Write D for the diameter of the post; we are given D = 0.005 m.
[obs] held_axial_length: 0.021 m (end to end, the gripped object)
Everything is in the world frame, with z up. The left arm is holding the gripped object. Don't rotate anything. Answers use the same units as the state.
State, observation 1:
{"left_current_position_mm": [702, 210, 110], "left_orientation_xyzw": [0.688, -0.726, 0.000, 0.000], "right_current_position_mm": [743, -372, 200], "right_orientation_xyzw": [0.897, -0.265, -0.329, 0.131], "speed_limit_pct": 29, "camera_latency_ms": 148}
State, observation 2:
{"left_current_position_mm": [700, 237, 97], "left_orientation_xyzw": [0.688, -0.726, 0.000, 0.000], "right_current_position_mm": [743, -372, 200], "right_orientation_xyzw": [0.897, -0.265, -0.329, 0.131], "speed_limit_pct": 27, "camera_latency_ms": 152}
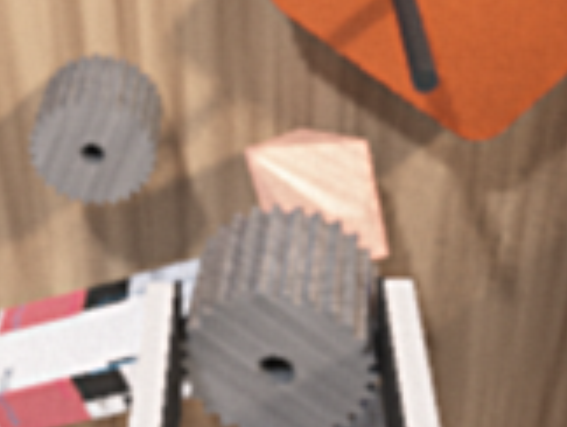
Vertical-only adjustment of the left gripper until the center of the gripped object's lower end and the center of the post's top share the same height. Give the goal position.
[700, 237, 63]
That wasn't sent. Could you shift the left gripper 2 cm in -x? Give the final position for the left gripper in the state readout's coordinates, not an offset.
[680, 237, 97]
